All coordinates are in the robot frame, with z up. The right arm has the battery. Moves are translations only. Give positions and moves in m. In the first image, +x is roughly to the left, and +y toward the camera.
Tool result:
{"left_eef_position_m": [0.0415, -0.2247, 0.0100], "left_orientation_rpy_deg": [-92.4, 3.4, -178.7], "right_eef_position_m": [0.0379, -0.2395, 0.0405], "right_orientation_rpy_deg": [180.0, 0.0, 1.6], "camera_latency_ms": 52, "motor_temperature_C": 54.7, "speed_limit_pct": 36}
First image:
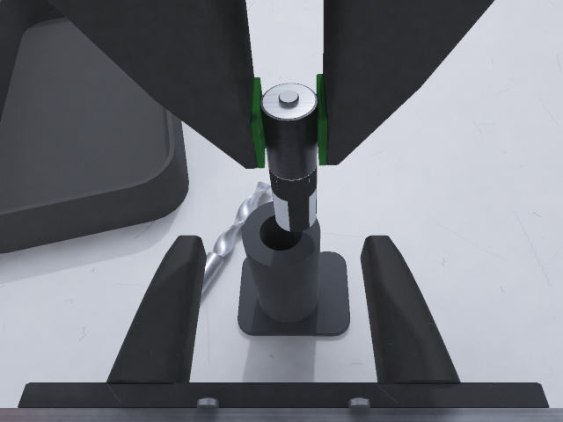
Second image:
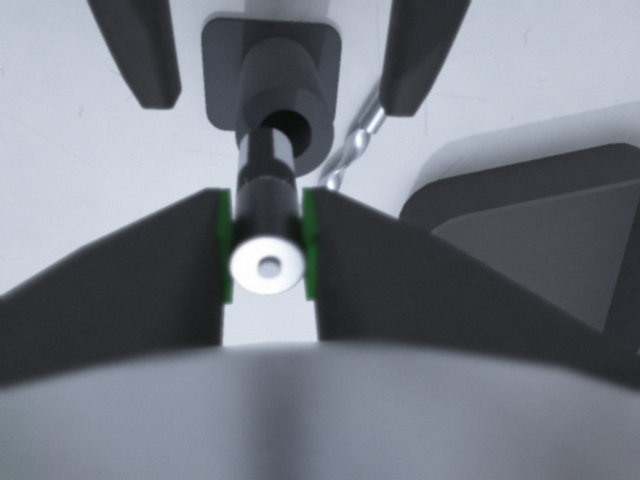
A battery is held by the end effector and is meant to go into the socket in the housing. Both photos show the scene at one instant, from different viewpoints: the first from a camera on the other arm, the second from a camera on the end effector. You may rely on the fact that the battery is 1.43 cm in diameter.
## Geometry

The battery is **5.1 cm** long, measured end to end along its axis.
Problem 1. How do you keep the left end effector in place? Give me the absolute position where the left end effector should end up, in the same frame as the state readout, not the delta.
[0.0415, -0.2247, 0.0100]

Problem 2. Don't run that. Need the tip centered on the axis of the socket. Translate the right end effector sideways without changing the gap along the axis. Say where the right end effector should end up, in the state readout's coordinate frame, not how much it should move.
[0.0436, -0.2387, 0.0405]
